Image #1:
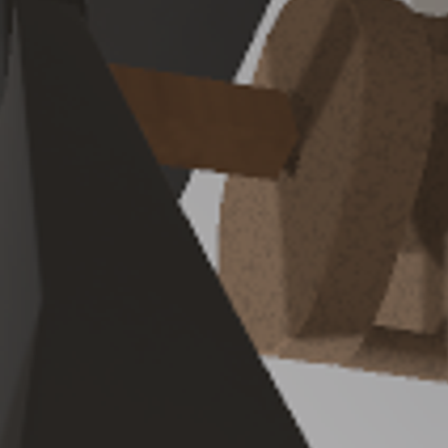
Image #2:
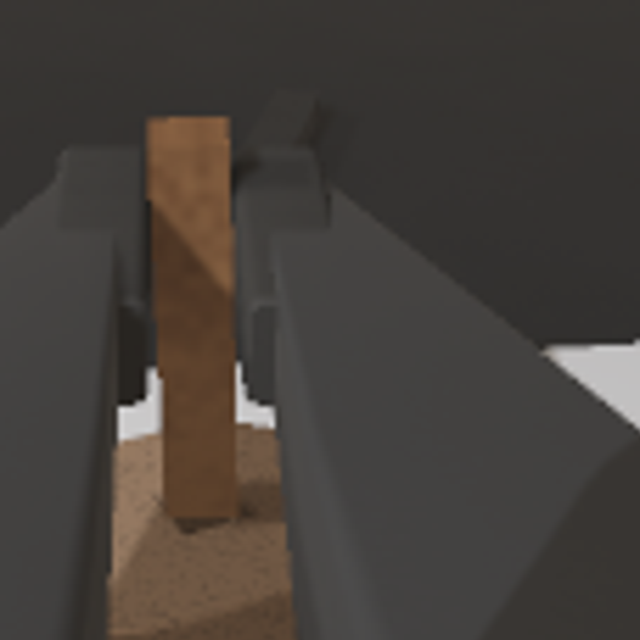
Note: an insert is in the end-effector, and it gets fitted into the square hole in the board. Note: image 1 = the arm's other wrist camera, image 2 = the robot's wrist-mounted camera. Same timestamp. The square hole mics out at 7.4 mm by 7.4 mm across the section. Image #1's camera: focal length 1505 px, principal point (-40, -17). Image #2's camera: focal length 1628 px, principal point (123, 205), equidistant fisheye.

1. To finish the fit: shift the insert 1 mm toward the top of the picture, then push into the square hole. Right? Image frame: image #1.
No. Turn the insert 25 degrees anticlockwise, as seen from its back end. Then make that move, and guide it straight in.
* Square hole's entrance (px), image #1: (291, 132)
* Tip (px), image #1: (280, 135)
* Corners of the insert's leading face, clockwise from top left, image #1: (285, 90), (299, 135), (275, 181), (263, 135)
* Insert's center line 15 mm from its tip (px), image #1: (151, 116)
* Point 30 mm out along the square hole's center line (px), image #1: (30, 85)
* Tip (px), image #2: (200, 497)
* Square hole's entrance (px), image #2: (204, 504)
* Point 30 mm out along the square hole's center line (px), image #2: (202, 232)
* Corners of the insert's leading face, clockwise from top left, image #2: (165, 479), (235, 476), (237, 516), (165, 519)
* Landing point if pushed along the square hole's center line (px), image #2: (200, 506)
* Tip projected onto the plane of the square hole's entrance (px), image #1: (290, 137)
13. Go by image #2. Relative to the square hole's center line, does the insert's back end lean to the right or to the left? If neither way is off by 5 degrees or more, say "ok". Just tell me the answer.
ok
